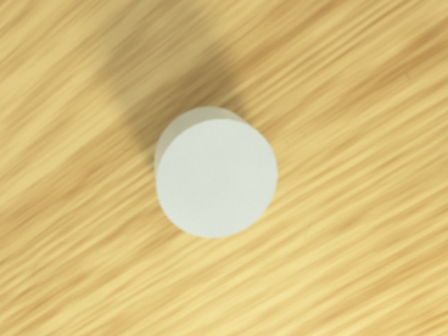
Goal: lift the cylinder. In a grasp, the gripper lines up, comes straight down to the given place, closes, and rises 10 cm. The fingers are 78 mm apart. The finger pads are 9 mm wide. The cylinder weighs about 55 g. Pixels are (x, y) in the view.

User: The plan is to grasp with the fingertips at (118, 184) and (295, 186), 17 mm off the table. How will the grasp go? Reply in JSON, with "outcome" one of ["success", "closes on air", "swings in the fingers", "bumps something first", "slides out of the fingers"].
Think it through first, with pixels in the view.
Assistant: Way in: clear.
The fingers overlap it by 17 mm from their tips.
Width at the pads: 47 mm
Once gripped, the pads press on it head-on.
Weight: about 55 g
Center of mass: (210, 171), 6 mm horizontally from the middle of where it's gripped
The pads can hold that.
Answer: {"outcome": "success"}
